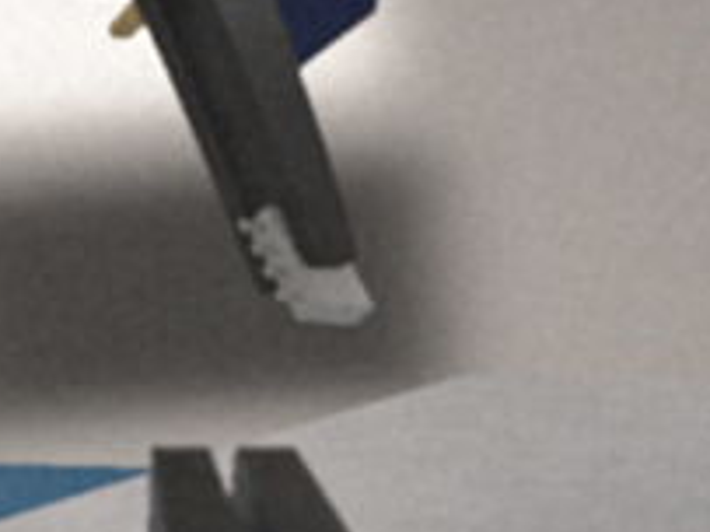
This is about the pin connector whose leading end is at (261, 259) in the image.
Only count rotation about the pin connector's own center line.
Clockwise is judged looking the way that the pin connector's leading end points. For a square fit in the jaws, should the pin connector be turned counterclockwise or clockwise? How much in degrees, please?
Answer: 14° counterclockwise
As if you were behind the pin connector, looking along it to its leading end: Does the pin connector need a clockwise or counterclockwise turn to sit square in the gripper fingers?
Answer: Counterclockwise
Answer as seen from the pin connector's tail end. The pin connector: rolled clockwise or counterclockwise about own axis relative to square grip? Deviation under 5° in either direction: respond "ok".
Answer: Clockwise
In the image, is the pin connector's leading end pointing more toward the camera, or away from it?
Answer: Toward
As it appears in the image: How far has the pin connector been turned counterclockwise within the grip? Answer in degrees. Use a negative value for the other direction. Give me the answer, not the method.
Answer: 14
